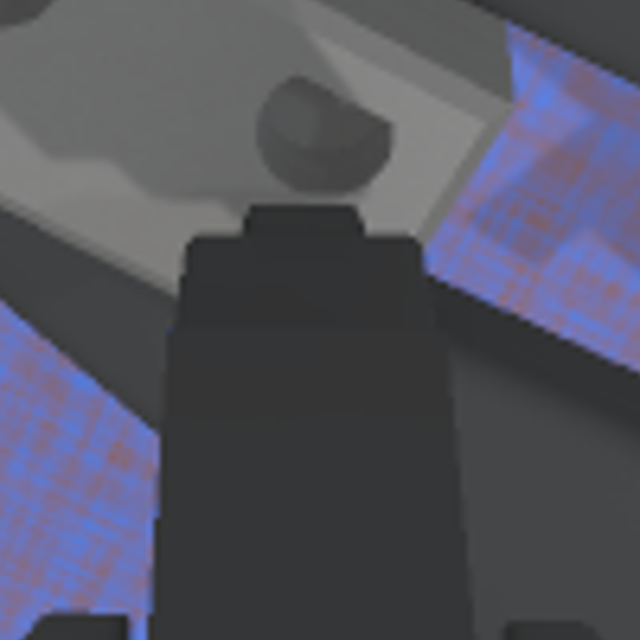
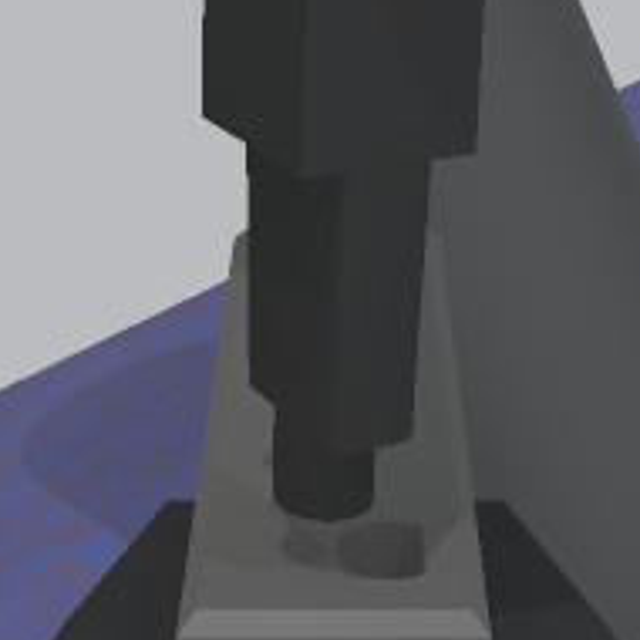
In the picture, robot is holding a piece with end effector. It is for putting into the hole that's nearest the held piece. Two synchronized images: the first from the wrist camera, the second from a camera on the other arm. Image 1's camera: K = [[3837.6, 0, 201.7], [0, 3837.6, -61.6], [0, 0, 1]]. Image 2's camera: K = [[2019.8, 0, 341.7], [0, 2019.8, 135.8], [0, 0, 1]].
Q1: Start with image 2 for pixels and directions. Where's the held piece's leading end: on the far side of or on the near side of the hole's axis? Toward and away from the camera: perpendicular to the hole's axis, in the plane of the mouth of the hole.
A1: near side
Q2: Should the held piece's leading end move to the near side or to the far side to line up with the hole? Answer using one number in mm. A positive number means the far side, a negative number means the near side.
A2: 1.1
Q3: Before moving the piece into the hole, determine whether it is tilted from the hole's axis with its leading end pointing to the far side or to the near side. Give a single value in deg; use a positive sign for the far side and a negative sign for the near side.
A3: 0
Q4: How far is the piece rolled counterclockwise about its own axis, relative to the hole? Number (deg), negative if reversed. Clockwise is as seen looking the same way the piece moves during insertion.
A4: 29
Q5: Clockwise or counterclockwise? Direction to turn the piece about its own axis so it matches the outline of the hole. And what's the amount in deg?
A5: 29 degrees clockwise
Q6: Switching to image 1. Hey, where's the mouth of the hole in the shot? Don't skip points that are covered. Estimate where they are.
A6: x=325, y=133
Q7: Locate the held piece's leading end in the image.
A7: x=303, y=236
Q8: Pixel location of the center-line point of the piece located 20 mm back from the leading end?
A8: x=305, y=395
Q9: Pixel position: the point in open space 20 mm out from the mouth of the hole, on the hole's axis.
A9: x=325, y=291
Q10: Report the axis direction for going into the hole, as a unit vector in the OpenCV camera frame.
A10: [0.03, -0.36, 0.93]
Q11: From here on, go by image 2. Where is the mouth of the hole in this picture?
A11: x=389, y=549
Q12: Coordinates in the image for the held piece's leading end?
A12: x=325, y=497
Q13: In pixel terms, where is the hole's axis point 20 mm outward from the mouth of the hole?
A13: x=391, y=271
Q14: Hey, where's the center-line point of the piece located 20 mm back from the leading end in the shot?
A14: x=333, y=210
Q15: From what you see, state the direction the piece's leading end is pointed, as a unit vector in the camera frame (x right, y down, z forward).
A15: [-0.03, 0.95, 0.30]
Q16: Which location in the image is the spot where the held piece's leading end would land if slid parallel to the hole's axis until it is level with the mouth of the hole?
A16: x=325, y=557
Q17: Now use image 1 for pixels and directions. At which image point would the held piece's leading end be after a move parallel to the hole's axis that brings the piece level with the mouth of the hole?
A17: x=303, y=202
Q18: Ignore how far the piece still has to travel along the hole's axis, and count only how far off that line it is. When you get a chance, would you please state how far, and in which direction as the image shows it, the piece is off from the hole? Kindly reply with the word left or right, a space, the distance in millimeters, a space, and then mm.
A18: left 1.2 mm
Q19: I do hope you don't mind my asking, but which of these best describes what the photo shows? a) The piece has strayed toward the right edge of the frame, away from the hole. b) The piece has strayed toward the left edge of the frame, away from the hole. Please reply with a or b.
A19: b
